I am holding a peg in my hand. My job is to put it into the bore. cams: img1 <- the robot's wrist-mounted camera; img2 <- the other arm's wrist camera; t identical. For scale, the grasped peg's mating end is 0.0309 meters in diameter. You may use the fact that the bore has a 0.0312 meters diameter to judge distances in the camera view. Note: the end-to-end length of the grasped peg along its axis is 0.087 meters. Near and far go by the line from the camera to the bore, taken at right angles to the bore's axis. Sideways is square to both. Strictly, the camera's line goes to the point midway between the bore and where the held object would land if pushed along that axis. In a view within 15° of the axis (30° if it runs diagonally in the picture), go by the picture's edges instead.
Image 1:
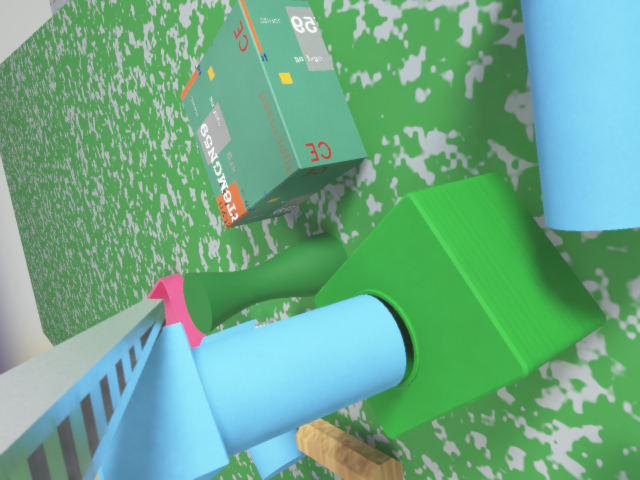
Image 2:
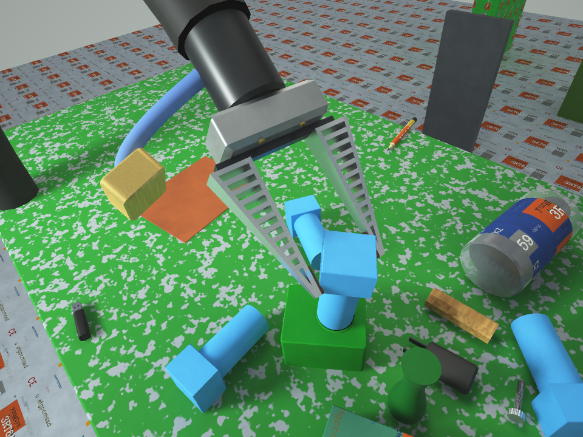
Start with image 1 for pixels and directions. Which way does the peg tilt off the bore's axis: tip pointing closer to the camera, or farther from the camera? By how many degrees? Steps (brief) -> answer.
If it were straight, the peg would be seen about 53° from end-on
It's seen about 59° from end-on
Its back end leans 59 - 53 = 6° farther from the camera, so its tip points closer to the camera
=> closer, 6°
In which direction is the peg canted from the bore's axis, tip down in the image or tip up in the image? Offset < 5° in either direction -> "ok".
ok
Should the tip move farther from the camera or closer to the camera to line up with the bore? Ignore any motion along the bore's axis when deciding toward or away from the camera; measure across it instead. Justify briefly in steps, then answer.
Image 1: tip at [375, 340], bore at [378, 339]
Image 2: tip at [334, 312], bore at [336, 314]
Let g be the gap along the axis, d the offset away from image 1's camera, and s the offset downward in image 1
s ≈ -0.2 mm
In image 1 it looks 1.1 mm out along the axis: 0.79 g + 0.61 d = 1.1
In image 2 it looks -1.0 mm across the axis (right is positive): 0.99 d + 0.14 s = -1.0
Solving: g = 2.2 mm, d = -1.0 mm
=> farther
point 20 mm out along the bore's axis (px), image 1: [331, 361]
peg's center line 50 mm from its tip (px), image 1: [231, 393]
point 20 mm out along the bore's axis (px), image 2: [336, 301]
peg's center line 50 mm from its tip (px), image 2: [342, 281]
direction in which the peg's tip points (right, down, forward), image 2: [-0.03, 0.66, 0.75]
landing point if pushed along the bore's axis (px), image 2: [334, 314]
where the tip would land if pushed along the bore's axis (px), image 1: [380, 338]
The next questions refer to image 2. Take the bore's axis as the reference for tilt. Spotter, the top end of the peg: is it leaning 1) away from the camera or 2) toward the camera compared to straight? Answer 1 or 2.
2
